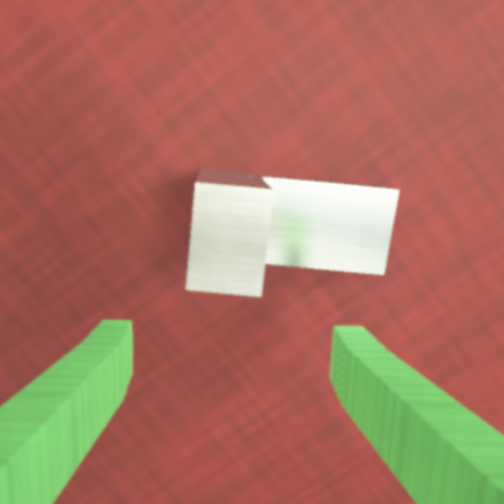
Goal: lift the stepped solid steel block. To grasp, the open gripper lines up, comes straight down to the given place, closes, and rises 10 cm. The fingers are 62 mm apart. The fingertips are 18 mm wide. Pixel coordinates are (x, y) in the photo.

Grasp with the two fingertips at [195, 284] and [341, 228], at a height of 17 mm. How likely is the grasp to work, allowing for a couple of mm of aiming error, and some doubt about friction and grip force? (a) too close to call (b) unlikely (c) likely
b
